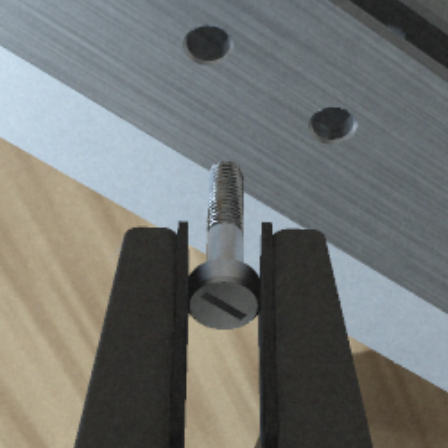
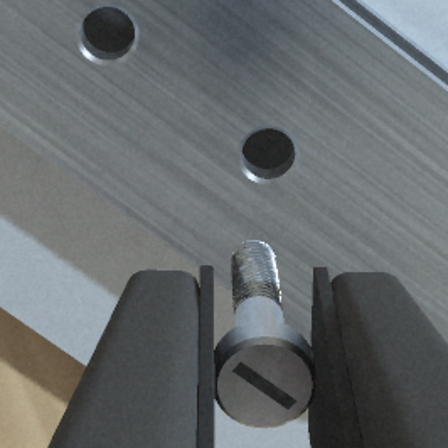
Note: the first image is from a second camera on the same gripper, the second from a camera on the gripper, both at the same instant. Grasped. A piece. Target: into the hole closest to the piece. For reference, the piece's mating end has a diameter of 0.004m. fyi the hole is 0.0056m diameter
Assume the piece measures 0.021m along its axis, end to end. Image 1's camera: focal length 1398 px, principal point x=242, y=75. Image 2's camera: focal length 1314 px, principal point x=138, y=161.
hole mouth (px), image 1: x=208, y=45
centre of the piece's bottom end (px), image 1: x=226, y=173
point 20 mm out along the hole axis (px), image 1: x=206, y=148
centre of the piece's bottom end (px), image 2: x=253, y=259
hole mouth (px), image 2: x=268, y=155
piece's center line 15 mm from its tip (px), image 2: x=261, y=347
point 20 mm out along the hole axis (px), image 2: x=277, y=232
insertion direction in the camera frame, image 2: [0.05, -0.35, 0.94]
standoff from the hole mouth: 25 mm
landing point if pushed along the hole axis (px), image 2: x=246, y=159
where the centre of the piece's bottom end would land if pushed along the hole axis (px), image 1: x=226, y=42

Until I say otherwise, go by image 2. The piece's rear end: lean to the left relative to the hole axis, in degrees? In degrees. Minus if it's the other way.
-0.4

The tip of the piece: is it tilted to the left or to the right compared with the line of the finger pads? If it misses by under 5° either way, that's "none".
none

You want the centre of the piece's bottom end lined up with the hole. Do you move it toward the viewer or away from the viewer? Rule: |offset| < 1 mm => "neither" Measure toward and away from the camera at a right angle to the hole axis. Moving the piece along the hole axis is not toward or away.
neither

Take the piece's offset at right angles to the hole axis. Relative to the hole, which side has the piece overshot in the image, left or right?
Left

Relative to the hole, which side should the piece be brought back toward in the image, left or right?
Right

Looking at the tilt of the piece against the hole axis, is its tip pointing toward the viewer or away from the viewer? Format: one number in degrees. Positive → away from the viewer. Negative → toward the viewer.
-1.4
